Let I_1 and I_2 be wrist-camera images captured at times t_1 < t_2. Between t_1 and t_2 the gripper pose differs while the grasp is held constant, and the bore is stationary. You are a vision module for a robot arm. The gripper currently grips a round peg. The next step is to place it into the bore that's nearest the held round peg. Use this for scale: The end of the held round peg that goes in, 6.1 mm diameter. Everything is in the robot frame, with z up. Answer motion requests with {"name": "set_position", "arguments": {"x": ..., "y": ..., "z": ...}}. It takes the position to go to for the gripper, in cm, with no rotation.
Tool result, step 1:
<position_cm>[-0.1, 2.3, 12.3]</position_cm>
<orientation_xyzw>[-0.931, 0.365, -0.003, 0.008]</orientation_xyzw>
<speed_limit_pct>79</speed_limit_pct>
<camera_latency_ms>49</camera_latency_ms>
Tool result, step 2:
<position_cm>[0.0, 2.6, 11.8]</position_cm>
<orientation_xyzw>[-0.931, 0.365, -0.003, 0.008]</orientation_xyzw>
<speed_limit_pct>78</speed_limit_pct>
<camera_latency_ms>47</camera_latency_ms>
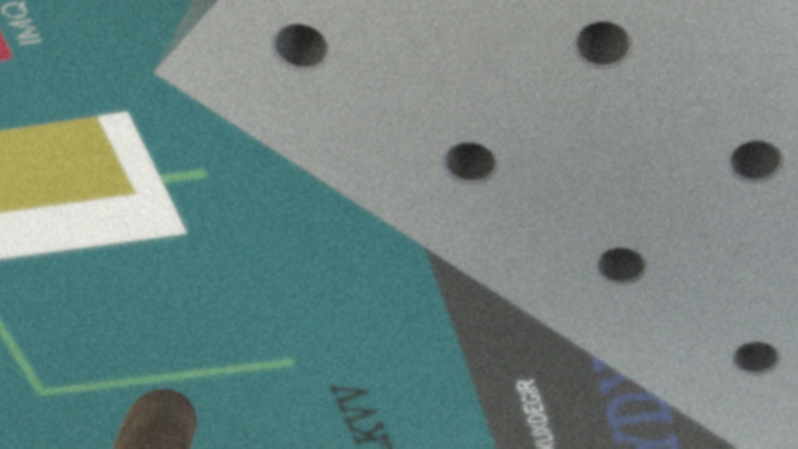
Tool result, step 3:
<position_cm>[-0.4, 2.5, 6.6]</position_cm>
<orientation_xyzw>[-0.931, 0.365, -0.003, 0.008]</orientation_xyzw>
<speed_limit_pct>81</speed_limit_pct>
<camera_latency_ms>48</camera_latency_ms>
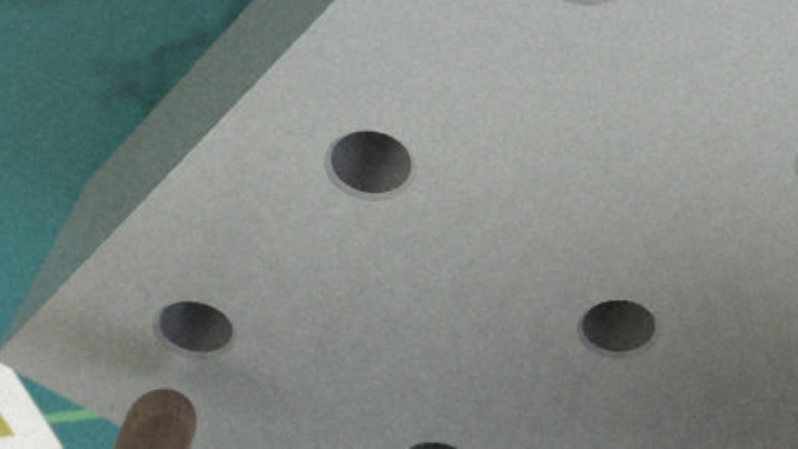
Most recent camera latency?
48 ms
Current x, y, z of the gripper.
[-0.4, 2.5, 6.6]
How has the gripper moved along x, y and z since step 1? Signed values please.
[-0.3, 0.2, -5.7]
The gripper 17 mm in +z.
{"name": "set_position", "arguments": {"x": -0.4, "y": 2.5, "z": 8.3}}
